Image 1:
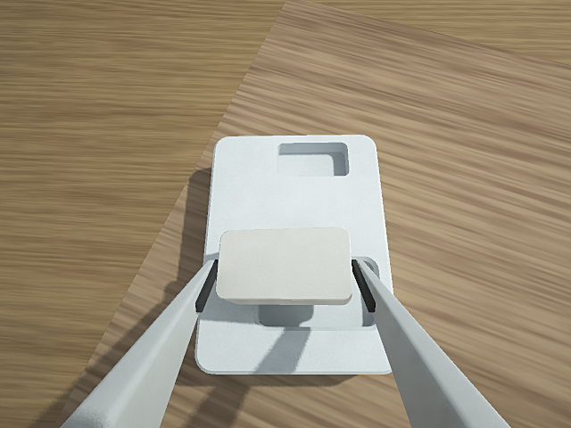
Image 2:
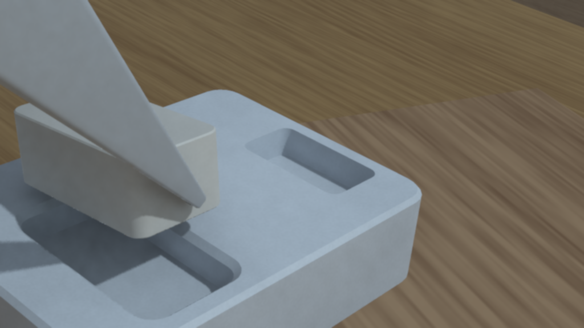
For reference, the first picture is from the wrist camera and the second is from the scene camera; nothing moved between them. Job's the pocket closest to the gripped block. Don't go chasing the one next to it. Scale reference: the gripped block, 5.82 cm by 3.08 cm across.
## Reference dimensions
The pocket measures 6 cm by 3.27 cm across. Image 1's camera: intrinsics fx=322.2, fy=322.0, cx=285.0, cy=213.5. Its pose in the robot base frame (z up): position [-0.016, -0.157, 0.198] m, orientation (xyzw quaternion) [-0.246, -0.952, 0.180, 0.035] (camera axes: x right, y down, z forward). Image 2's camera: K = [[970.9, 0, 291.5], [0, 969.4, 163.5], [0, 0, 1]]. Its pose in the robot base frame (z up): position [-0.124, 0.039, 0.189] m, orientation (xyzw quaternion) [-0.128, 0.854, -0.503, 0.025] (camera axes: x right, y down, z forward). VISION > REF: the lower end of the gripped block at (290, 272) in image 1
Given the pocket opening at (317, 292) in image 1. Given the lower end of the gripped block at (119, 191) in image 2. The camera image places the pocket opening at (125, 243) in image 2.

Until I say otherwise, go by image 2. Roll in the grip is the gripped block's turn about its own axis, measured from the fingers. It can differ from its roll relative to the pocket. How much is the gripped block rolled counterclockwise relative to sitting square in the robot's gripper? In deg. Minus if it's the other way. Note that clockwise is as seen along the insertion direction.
-1
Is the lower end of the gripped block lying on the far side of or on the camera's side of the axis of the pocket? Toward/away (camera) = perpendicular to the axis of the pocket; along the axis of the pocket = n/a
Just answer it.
Far side
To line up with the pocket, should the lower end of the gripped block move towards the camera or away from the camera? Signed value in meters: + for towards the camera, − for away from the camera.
0.016
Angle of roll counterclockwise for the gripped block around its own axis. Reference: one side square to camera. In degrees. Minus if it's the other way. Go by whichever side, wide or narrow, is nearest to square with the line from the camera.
34
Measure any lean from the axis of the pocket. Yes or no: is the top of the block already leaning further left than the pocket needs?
yes
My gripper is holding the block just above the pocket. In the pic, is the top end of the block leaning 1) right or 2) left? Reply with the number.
2
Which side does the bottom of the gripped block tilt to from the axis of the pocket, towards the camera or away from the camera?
Towards
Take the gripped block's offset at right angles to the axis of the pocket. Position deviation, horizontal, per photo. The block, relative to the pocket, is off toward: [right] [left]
Left
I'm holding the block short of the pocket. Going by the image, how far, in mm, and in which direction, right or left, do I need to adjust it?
2 mm, right
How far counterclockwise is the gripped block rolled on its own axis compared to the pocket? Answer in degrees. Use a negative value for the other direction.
-1
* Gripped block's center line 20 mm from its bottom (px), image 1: (283, 263)
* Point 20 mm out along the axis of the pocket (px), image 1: (320, 286)
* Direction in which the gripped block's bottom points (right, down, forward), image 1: [0.17, 0.35, 0.92]
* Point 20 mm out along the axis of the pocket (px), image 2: (125, 182)
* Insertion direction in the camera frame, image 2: [-0.09, 0.87, 0.49]
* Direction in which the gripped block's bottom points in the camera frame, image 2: [0.02, 0.91, 0.40]
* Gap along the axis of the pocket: 0.007 m
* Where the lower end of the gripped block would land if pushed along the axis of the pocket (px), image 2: (119, 213)
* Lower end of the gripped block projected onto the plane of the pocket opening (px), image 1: (290, 275)
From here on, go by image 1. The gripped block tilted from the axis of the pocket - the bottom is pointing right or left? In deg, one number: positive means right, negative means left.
9
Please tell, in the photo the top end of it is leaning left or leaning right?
left
